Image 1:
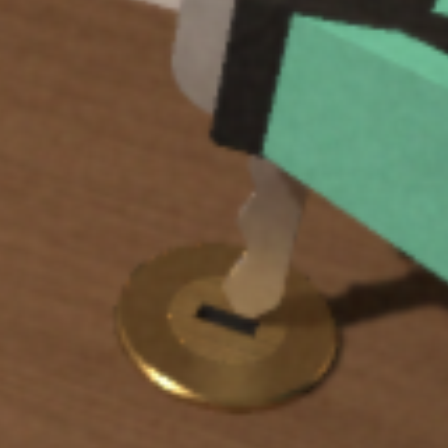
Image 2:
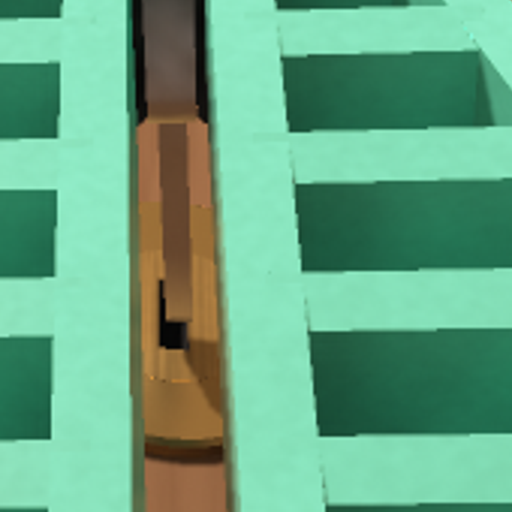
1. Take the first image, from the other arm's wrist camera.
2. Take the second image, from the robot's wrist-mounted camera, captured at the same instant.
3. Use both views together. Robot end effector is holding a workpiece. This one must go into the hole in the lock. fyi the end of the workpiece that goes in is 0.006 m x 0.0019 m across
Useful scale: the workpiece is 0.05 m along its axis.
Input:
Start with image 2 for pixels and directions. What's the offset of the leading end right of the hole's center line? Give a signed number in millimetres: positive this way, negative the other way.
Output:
0.4
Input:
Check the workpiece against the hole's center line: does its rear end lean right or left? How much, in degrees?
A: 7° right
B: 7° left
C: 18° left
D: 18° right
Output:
B
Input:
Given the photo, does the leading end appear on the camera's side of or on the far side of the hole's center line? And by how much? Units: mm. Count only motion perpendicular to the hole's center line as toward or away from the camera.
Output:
1.6 mm to the camera's side
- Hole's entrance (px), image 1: (227, 319)
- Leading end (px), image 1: (247, 308)
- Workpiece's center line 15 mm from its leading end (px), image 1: (269, 212)
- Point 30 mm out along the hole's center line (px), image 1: (286, 92)
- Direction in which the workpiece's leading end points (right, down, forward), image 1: [0.01, 0.49, 0.87]
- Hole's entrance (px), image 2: (173, 314)
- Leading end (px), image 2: (179, 312)
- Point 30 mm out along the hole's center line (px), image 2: (221, 13)
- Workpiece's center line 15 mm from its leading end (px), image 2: (173, 166)
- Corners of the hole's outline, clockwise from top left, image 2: (158, 279), (188, 281), (188, 350), (158, 348)
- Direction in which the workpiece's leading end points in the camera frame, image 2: [0.09, 0.76, 0.64]
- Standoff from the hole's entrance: 2.2 mm
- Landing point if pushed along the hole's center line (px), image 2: (175, 332)
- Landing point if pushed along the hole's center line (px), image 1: (242, 323)
